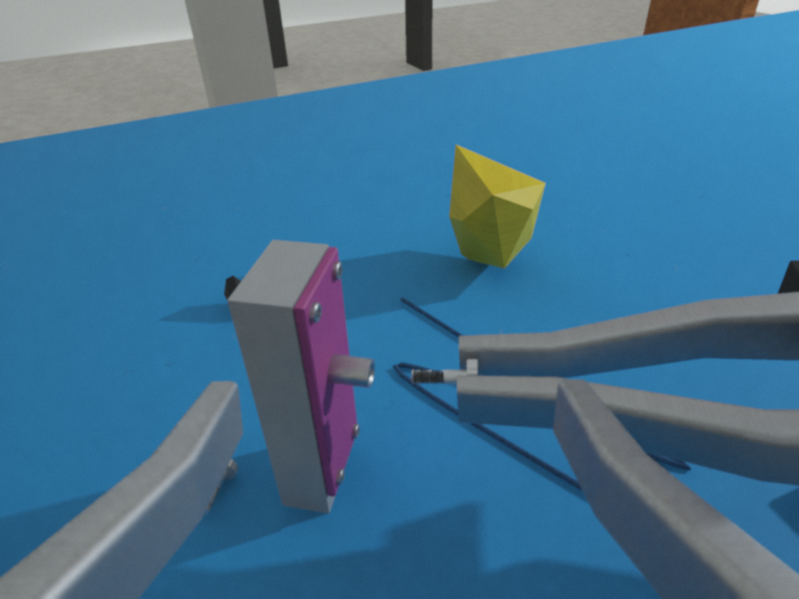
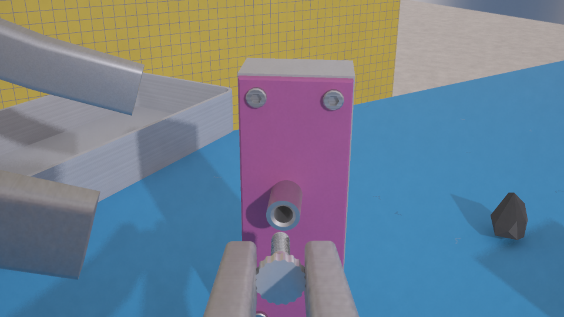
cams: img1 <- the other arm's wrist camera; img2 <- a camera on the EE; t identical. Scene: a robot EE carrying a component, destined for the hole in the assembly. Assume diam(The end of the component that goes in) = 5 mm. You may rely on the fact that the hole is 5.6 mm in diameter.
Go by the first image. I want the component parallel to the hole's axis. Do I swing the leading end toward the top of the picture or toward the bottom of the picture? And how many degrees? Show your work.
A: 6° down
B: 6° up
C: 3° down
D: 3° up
Leading end at [412, 376]
10 mm back along its center line: [442, 377]
If it were straight, that would be at [442, 380]
The difference has a component of 3.5 px toward the top of the picture
At about 3.07 px/mm, that's 3.5 / 3.07 = 1.1 mm
Its rear end leans asin(1.1 / 10) = 6° that way, so its leading end points toward the bottom of the picture
Final answer: B
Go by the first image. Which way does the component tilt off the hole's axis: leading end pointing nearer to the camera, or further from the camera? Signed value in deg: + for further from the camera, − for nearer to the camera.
0
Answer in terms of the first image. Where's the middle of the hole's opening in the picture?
[371, 373]
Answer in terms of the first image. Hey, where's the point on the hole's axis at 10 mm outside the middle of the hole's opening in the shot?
[400, 377]
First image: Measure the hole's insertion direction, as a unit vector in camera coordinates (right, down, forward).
[-0.98, -0.10, 0.18]
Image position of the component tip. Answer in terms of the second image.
[280, 239]
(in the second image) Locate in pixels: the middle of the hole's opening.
[283, 215]
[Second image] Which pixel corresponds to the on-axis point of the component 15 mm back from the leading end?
[280, 268]
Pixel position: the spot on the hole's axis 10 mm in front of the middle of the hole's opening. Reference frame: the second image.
[280, 233]
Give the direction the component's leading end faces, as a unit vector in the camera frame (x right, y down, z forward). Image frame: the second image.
[0.00, -0.32, 0.95]
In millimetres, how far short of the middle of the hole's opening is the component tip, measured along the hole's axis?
13.9 mm
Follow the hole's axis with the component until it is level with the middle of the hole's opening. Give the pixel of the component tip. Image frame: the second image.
[284, 214]
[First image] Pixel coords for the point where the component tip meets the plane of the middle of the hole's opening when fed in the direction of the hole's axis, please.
[371, 371]
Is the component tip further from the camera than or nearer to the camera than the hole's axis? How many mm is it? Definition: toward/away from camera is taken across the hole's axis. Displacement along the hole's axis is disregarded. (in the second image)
0.5 mm nearer
